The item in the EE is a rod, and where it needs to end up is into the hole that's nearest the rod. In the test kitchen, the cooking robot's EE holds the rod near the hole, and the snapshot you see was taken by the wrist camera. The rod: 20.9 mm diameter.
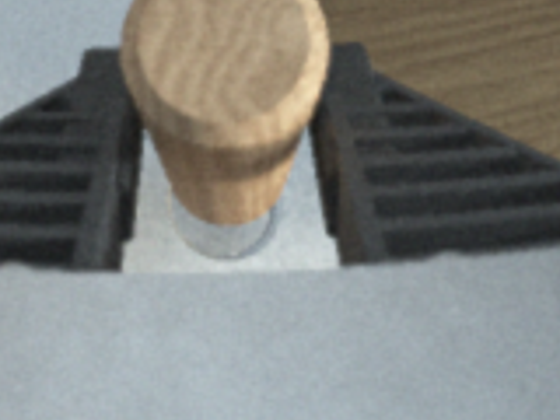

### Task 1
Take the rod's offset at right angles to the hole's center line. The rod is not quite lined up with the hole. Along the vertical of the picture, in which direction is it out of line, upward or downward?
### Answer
Upward

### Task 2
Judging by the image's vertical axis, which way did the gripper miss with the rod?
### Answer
Up

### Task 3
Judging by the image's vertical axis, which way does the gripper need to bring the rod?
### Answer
Down

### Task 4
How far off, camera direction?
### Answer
7.4 mm too close to the camera.

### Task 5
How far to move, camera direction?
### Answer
7.4 mm away from the camera.

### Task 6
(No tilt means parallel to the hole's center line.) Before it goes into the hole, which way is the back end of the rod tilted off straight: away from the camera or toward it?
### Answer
The back end is tilted 15° toward the camera.

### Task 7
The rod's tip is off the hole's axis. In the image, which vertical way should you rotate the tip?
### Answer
Up

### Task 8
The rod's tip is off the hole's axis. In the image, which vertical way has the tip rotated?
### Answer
Down

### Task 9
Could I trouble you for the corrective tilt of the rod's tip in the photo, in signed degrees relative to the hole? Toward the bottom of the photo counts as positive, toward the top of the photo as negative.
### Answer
-8°
